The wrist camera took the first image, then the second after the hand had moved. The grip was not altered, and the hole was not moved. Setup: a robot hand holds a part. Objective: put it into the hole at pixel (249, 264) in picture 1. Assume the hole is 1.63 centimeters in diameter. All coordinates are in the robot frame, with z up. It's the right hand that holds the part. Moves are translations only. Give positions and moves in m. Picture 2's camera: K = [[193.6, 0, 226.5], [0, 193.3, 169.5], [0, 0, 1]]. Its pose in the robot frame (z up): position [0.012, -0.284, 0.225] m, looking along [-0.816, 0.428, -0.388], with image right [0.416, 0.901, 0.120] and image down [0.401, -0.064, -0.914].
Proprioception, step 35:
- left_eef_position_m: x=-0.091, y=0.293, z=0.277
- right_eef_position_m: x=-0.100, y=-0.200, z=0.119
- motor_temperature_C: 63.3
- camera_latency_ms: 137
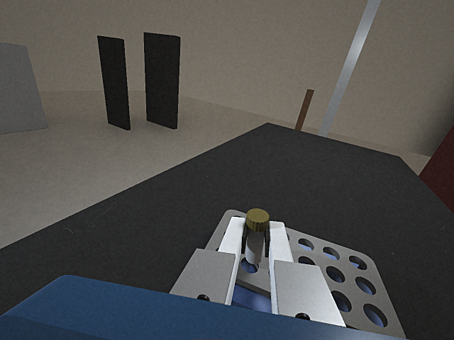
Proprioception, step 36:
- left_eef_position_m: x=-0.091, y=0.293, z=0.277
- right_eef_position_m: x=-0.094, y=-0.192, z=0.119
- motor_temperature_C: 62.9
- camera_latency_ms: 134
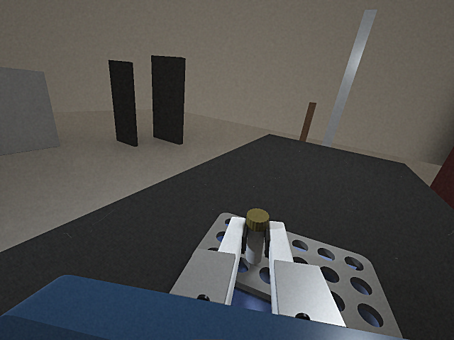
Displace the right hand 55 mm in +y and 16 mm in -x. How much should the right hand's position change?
x=-0.016, y=0.055, z=0.000
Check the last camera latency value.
134 ms
